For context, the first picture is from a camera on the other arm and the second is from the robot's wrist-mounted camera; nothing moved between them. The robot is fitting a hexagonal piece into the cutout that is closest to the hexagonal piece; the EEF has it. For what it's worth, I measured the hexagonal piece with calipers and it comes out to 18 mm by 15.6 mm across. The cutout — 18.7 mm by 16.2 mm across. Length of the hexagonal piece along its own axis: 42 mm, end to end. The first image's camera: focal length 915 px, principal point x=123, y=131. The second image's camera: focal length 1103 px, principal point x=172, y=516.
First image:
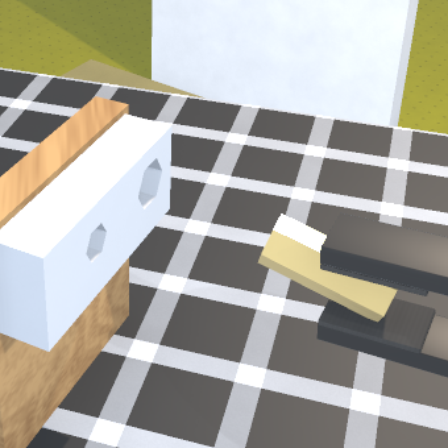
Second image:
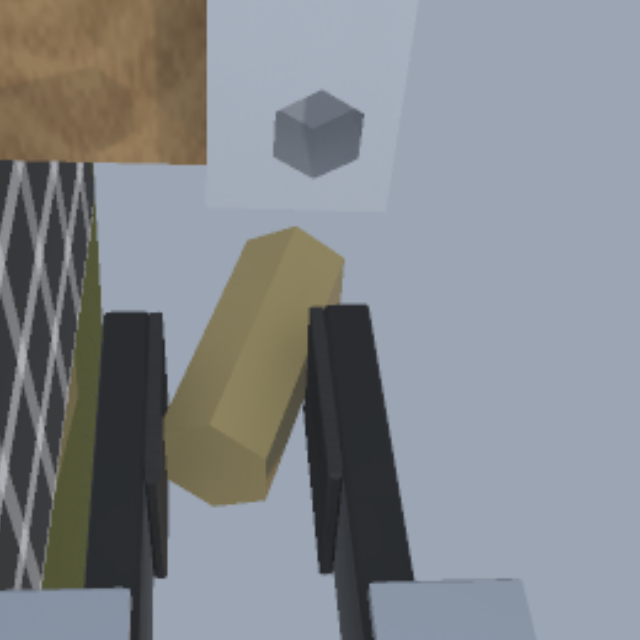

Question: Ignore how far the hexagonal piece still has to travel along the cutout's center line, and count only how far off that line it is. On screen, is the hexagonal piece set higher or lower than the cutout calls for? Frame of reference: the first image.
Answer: lower
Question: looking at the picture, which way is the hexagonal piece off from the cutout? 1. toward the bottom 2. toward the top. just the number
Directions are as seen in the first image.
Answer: 1
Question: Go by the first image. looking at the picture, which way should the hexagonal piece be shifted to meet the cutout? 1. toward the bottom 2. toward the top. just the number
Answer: 2
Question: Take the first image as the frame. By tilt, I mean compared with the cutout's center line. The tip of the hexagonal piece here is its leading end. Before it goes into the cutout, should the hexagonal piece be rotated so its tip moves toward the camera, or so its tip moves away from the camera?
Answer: It should be rotated so its tip moves away from the camera.
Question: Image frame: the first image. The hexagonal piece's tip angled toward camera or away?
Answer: toward
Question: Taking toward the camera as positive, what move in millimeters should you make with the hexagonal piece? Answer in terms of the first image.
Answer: -0.7 mm
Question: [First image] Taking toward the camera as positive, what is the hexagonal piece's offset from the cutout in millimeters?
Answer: 0.7 mm
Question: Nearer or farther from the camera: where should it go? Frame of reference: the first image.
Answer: farther
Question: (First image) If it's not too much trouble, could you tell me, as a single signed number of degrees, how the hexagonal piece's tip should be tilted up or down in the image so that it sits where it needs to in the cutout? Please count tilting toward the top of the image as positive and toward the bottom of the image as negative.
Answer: -10°
